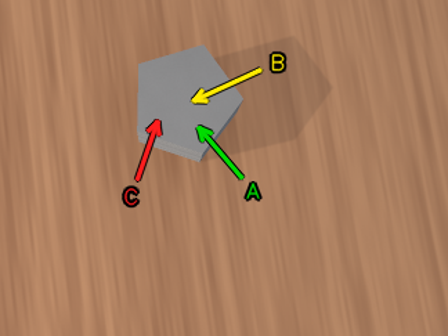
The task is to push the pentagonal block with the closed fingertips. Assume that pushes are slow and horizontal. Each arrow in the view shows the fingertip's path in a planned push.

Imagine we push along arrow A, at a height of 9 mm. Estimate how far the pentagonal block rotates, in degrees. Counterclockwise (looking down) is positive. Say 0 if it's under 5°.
0
